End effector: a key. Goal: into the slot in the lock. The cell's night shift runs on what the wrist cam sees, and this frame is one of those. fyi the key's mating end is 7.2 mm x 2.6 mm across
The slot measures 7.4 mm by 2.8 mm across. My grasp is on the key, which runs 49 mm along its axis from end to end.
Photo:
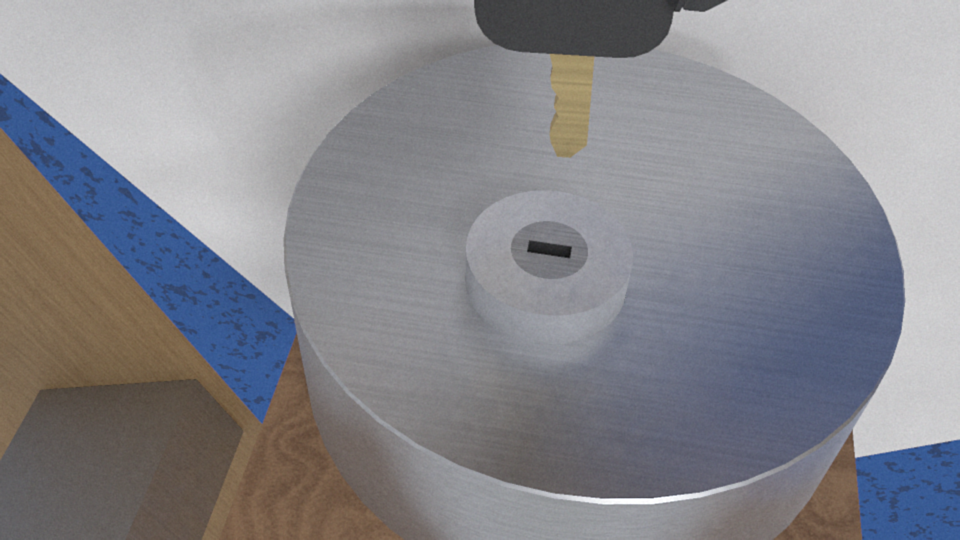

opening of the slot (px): [549, 249]
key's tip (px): [564, 151]
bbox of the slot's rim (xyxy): [526, 240, 572, 258]
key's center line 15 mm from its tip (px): [568, 79]
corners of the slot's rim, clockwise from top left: [529, 240], [572, 246], [570, 258], [526, 252]
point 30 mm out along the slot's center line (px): [566, 112]
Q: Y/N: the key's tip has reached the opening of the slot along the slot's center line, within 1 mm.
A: no
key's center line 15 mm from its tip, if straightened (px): [573, 78]
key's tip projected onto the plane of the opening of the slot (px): [556, 213]
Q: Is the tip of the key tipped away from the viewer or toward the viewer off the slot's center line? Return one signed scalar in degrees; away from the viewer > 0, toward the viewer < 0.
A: 1
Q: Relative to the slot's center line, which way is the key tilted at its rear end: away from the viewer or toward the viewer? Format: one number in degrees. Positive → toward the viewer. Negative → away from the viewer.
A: 1
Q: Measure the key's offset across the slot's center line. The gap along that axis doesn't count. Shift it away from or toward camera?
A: Toward
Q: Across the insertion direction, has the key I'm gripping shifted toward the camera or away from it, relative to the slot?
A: It has shifted away from the camera.
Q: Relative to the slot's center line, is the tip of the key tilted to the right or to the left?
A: right
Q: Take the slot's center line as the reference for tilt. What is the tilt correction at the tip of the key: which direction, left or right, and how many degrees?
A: Left, 3°
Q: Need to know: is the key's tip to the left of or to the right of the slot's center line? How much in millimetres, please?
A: right, 0.5 mm
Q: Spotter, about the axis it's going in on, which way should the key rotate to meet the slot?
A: Clockwise
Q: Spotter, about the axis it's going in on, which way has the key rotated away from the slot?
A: Counterclockwise
